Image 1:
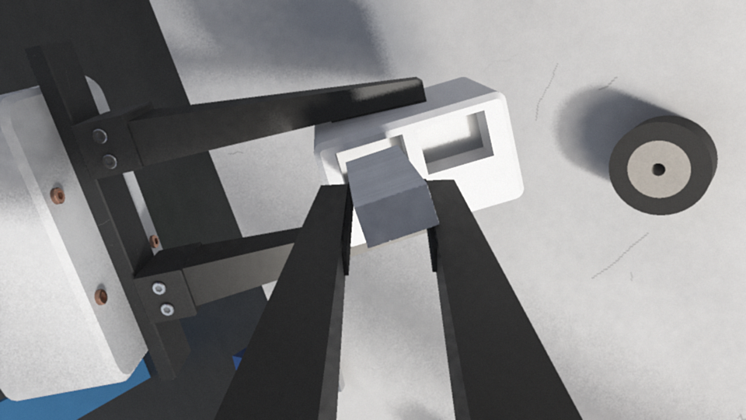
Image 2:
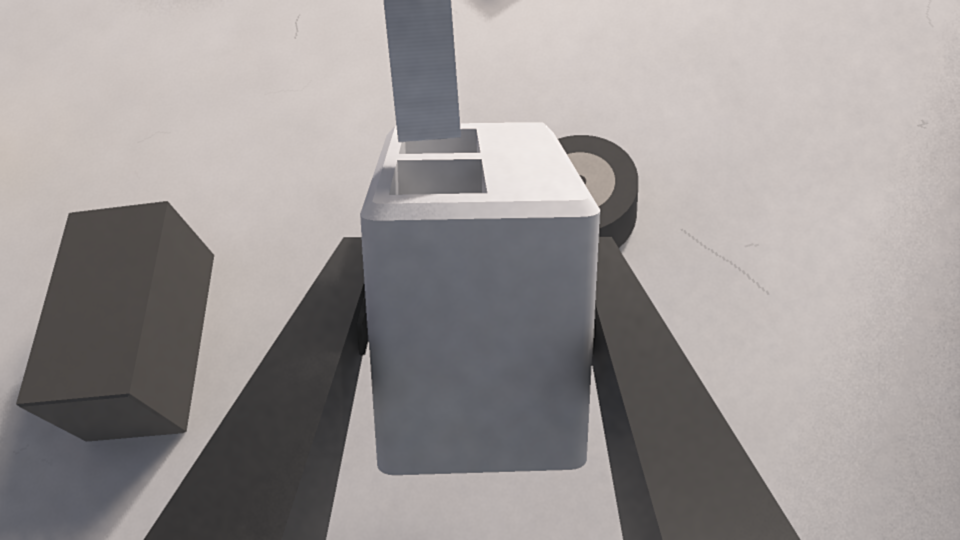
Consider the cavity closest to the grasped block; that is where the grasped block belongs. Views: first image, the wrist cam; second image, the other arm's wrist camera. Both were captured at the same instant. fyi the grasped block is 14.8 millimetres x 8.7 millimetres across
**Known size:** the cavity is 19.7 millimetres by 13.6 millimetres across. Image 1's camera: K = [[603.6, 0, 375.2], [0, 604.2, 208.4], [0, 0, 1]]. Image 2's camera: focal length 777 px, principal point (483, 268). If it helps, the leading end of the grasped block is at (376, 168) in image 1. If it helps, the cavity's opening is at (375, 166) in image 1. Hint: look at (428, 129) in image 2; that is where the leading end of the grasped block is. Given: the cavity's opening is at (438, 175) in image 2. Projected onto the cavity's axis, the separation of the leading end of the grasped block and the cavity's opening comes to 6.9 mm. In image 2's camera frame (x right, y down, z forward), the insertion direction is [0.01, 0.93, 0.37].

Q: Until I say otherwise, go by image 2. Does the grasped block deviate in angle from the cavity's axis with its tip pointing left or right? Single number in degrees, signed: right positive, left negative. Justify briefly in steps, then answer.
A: Tip at (428, 129)
10 mm back along its center line: (422, 59)
If it were straight, that would be at (426, 59)
The difference has a component of 4.0 px left
At about 7.08 px/mm, that's 4.0 / 7.08 = 0.6 mm
Its back end leans asin(0.6 / 10) = 3° that way, so its tip points right
Final answer: 3
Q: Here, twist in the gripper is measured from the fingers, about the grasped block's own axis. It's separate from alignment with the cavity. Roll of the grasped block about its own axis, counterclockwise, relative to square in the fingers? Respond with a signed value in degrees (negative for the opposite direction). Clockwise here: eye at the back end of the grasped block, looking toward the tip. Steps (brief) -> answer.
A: Across its tip, its midline runs from (399, 132) to (458, 127)
Square in the fingers, that would run from (400, 130) to (457, 129)
So it's rolled about 15° counterclockwise
Final answer: 15
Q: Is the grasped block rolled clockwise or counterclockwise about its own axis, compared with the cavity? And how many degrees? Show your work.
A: Across its tip, its midline runs from (399, 132) to (458, 127)
Matched to the cavity, that would run from (399, 131) to (458, 127)
So it's rolled about 2° counterclockwise
Final answer: Counterclockwise, 2 degrees
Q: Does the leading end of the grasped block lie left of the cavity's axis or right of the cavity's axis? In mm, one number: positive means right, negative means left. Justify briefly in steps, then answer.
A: Tip at (428, 129), cavity at (438, 175)
Gap along the axis ≈ 6.9 mm
Pushed straight in, it lands at (430, 175)
Its miss has a component of 8.6 px left
Scale that way ≈ 6.7 px/mm
Offset = 8.6 / 6.7 = 1.3 mm
Final answer: -1.3
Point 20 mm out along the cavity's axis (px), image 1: (382, 186)
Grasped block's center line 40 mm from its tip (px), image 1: (392, 205)
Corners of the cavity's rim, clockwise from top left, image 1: (334, 153), (402, 133), (414, 179), (348, 198)
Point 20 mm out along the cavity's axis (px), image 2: (435, 36)
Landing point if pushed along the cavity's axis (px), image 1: (374, 162)
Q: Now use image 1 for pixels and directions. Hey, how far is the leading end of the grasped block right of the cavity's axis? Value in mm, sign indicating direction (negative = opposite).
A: -0.3
